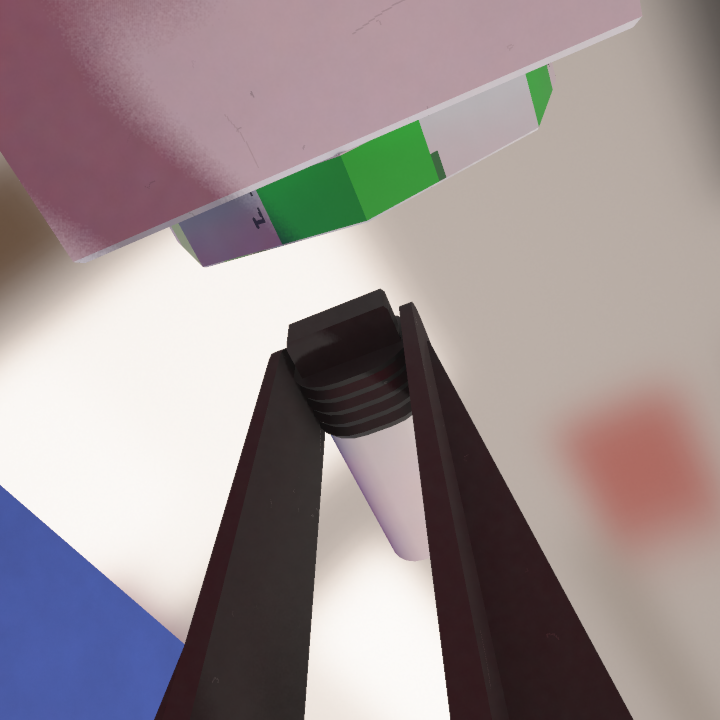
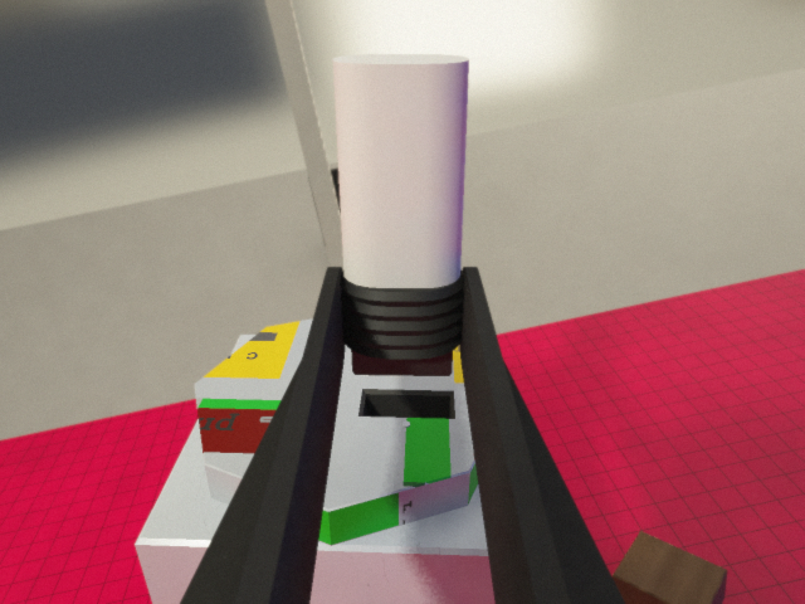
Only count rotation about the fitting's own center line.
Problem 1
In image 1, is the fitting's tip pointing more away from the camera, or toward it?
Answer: toward
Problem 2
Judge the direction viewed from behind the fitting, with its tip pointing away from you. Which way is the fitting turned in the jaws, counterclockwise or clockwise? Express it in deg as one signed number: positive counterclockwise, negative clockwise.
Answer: -1.8
